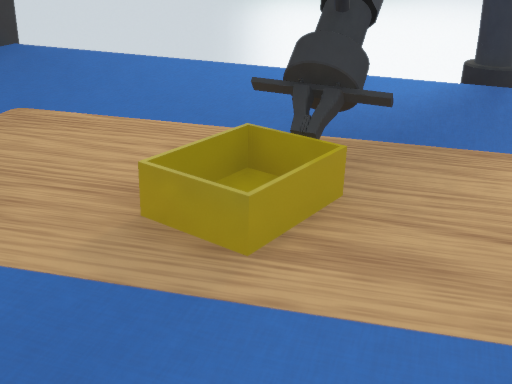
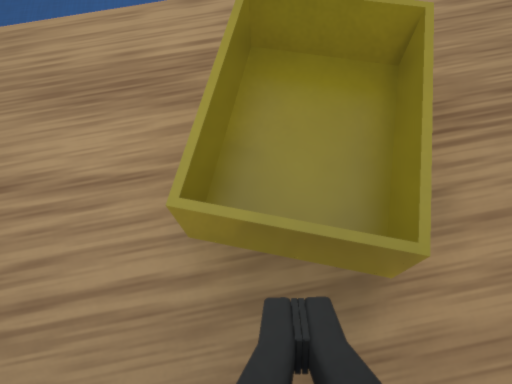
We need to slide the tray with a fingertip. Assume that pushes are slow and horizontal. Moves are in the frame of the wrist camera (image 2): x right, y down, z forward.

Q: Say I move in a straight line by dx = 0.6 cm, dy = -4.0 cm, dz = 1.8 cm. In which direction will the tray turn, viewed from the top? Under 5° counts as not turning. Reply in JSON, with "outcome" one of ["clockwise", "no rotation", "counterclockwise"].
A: {"outcome": "no rotation"}
